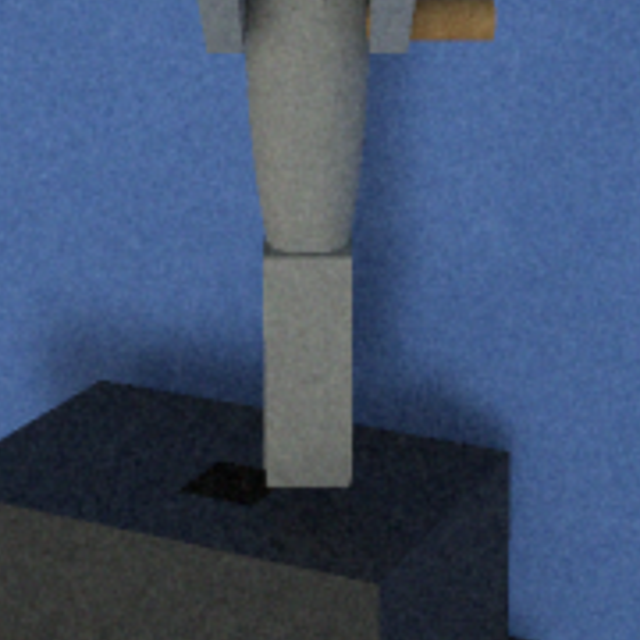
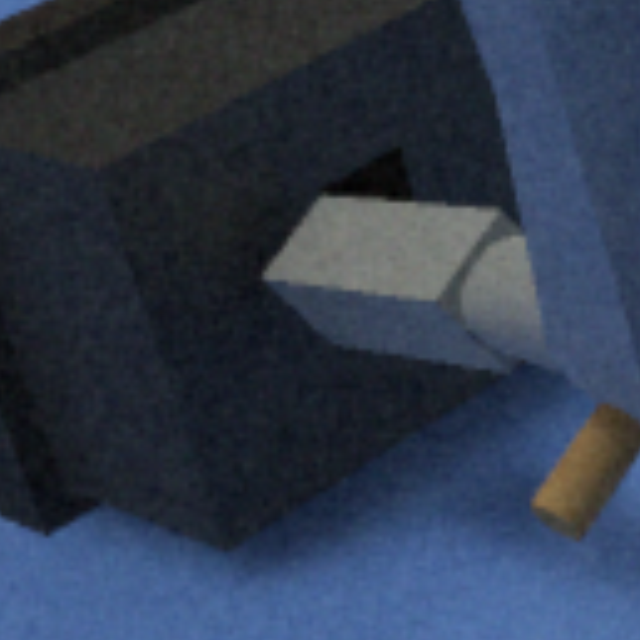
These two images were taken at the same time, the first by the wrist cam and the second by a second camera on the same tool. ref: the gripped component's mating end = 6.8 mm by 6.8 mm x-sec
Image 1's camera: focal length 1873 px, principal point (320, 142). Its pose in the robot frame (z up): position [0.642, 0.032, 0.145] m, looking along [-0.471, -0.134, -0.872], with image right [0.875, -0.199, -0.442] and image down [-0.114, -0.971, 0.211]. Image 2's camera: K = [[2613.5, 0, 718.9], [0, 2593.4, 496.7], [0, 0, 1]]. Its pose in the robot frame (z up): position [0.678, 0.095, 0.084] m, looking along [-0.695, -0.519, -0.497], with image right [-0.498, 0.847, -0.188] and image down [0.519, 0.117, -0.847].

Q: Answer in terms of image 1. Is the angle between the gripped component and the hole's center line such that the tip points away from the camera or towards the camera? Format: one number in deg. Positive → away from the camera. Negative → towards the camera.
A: +10

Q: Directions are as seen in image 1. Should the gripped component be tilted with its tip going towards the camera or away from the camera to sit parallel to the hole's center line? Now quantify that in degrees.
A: towards, 10°

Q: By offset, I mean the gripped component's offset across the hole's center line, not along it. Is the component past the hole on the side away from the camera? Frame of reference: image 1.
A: No

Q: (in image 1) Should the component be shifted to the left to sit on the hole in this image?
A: Yes

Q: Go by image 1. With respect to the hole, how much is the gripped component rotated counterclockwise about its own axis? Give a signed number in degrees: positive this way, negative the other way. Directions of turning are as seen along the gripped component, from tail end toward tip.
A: +26

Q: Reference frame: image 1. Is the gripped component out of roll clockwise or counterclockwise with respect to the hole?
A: counterclockwise
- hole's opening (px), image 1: (236, 482)
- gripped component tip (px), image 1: (308, 464)
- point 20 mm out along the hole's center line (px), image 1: (231, 251)
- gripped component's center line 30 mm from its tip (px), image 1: (307, 123)
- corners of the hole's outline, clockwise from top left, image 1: (177, 491), (219, 460), (293, 474), (253, 506)
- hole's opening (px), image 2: (373, 216)
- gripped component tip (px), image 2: (324, 269)
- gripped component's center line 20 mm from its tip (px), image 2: (500, 291)
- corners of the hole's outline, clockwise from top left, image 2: (318, 190), (399, 145), (426, 241), (346, 287)
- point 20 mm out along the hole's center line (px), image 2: (582, 266)
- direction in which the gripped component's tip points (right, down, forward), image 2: [-0.62, -0.13, 0.77]
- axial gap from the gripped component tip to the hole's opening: 2.8 mm
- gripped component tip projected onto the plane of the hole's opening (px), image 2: (297, 262)
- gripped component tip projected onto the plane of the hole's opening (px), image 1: (309, 495)

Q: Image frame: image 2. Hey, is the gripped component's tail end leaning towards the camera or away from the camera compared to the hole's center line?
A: towards

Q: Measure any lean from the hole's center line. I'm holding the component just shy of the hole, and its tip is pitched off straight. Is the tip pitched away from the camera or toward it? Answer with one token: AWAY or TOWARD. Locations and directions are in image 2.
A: AWAY
